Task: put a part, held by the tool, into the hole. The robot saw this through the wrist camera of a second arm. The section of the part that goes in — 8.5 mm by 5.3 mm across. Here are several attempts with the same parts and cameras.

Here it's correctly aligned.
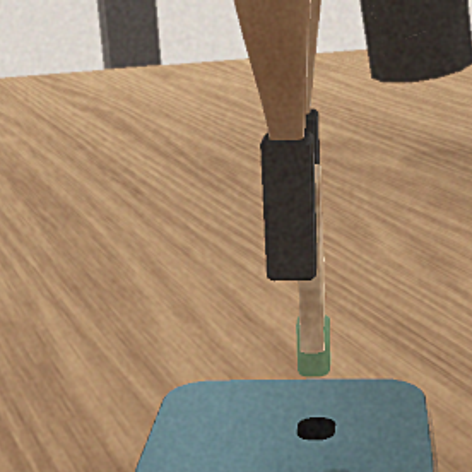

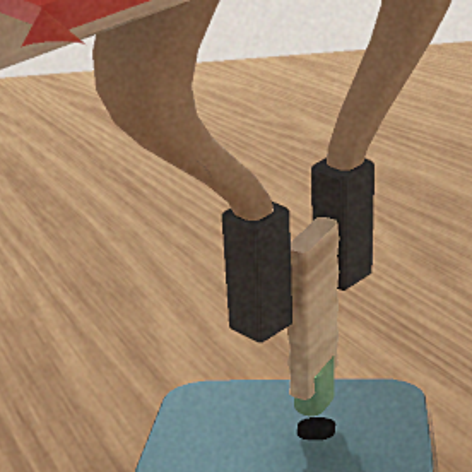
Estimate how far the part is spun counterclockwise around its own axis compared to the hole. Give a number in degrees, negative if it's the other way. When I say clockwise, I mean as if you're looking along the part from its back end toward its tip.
-25.6
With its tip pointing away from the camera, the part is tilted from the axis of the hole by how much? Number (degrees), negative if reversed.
14.4
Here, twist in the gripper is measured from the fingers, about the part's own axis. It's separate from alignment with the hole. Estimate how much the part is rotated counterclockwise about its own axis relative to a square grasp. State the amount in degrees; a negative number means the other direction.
13.6
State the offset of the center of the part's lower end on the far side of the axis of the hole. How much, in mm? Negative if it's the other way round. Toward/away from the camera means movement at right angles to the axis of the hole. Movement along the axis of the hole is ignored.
3

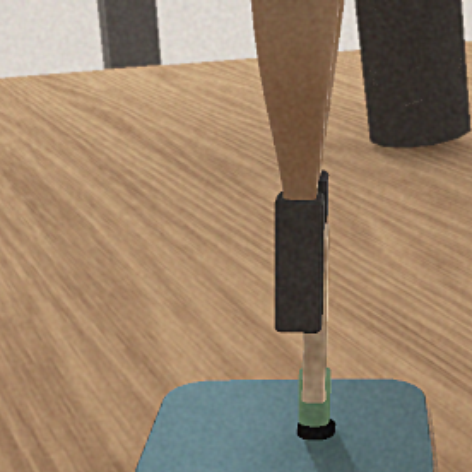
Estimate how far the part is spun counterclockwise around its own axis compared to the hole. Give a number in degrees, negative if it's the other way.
0.0
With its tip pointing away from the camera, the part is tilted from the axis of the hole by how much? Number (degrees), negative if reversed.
-2.6
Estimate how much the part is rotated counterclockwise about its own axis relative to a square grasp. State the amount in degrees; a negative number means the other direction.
0.0
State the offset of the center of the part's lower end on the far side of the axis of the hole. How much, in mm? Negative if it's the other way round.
3

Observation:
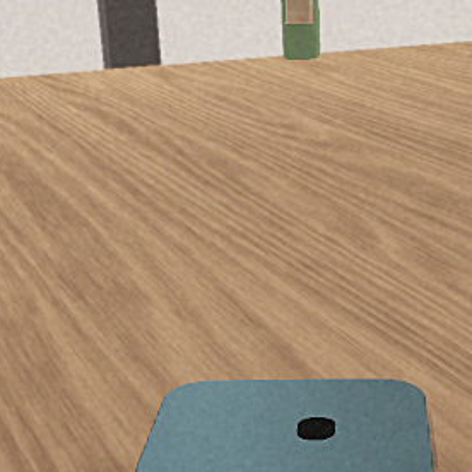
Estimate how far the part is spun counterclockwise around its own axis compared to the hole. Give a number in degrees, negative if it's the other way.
0.0
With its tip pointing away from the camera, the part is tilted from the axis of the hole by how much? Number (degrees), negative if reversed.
0.0
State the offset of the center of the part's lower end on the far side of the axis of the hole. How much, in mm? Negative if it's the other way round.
0

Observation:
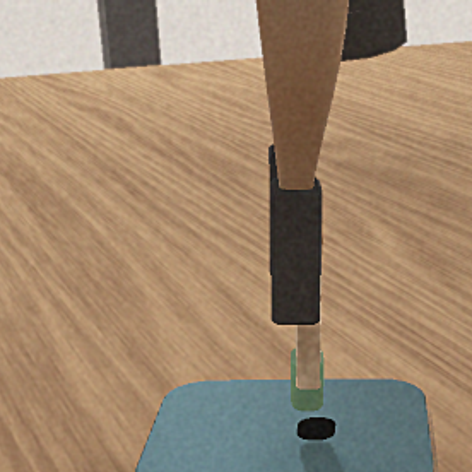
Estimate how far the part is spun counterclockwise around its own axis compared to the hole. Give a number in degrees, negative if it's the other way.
4.7
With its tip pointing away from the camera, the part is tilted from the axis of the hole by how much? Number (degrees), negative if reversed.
2.9
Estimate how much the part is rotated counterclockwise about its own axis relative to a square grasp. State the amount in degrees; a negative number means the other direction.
0.0
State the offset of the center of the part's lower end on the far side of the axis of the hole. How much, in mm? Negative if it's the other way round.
0

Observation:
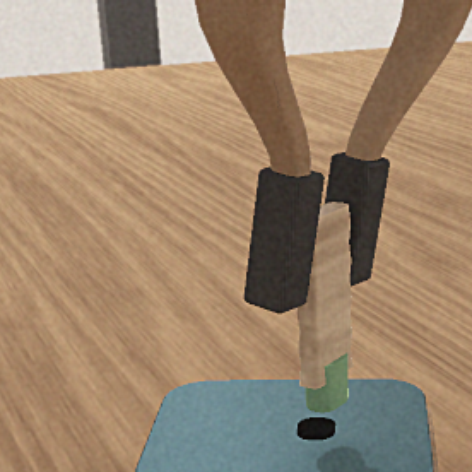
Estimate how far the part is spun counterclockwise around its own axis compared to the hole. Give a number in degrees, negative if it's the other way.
-29.3
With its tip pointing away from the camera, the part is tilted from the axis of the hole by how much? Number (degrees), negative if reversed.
0.0
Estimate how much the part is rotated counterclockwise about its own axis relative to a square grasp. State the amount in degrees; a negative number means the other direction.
-0.4
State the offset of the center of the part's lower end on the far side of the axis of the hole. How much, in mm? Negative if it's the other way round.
-2

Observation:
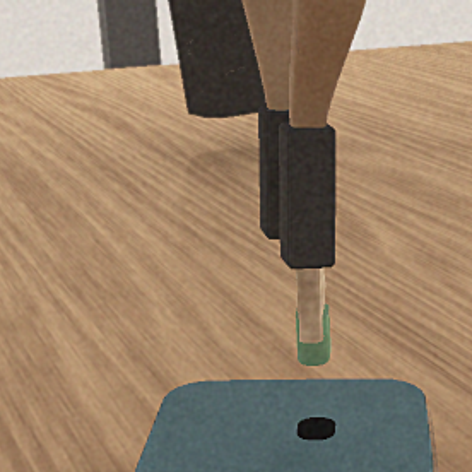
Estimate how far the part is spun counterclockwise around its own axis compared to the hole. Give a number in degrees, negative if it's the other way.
-1.9
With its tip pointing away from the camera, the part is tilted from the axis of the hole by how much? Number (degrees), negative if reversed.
2.5
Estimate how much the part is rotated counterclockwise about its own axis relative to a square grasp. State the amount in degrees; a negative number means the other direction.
-15.5
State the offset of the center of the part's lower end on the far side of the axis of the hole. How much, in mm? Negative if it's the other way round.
4

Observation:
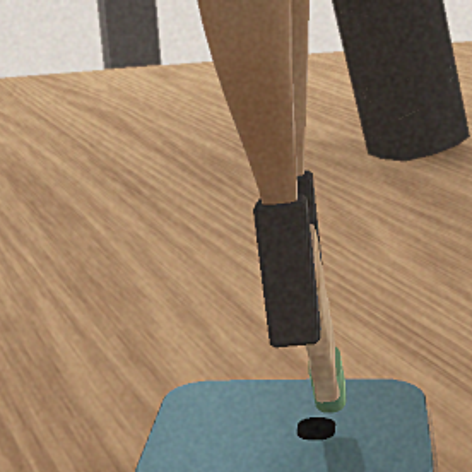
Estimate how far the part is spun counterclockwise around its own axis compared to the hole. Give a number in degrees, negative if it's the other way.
0.7
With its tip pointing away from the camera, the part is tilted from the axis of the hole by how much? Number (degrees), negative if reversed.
23.4
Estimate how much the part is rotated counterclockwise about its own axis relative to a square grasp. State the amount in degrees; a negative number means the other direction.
-1.7
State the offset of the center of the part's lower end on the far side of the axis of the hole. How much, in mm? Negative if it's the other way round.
3
